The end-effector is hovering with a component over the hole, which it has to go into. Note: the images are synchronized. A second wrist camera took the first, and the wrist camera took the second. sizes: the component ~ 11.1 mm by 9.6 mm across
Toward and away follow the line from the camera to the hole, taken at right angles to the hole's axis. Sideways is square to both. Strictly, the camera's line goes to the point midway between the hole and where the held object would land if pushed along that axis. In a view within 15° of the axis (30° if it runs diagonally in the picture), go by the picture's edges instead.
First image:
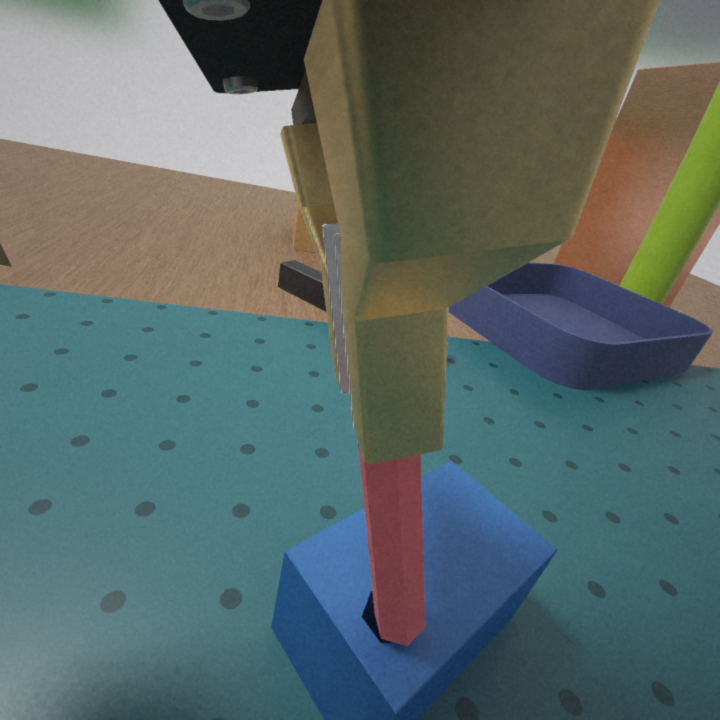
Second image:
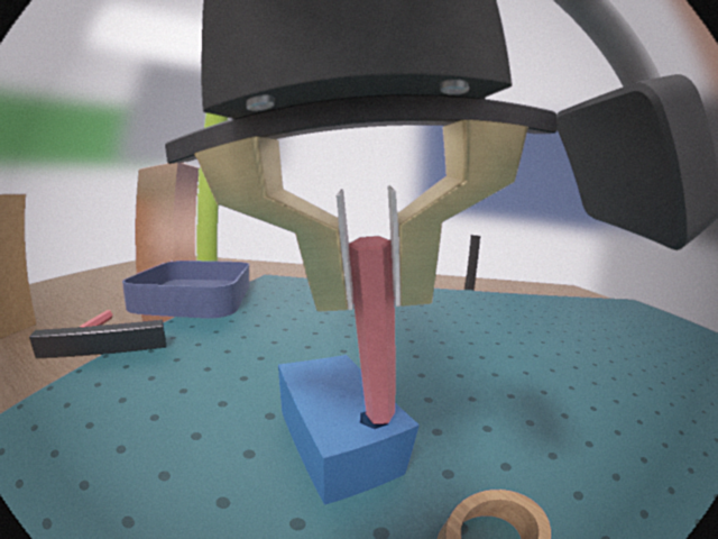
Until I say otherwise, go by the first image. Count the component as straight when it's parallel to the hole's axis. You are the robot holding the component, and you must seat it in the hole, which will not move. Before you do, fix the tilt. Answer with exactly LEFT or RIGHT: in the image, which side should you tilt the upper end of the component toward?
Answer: RIGHT

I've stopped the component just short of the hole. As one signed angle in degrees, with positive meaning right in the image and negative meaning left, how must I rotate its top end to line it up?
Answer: 17°

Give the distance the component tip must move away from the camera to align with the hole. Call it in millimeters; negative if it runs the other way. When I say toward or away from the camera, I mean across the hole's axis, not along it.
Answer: 1

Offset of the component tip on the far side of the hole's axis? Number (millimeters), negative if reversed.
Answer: -1

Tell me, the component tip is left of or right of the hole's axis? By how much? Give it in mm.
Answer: Right, 2 mm

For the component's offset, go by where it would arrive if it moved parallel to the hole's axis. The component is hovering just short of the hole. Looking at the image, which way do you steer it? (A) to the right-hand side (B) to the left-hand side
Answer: B
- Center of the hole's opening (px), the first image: [389, 615]
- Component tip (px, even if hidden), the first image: [399, 622]
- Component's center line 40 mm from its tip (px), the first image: [390, 472]
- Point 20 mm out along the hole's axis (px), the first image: [413, 558]
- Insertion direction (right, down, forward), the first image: [-0.19, 0.85, 0.48]
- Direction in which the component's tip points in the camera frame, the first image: [0.08, 0.91, 0.41]
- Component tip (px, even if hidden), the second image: [380, 414]
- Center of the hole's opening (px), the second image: [374, 418]
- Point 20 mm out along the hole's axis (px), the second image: [379, 377]
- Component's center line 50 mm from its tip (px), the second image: [374, 309]
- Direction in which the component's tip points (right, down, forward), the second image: [0.08, 0.91, 0.41]
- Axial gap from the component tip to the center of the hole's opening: 2 mm
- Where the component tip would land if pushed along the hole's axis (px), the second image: [380, 416]
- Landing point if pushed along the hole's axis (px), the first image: [397, 626]

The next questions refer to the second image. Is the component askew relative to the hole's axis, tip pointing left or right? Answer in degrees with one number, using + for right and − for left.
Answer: 6

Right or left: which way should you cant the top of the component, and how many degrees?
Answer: Right, 6 degrees

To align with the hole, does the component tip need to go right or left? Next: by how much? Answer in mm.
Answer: Left, 2 mm

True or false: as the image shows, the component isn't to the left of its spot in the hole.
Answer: True
